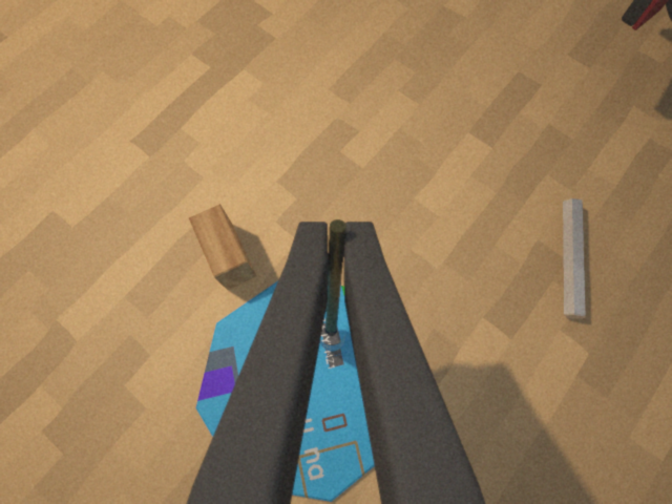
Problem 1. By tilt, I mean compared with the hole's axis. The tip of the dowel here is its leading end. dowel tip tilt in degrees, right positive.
-2.2
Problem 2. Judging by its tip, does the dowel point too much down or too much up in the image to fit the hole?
down
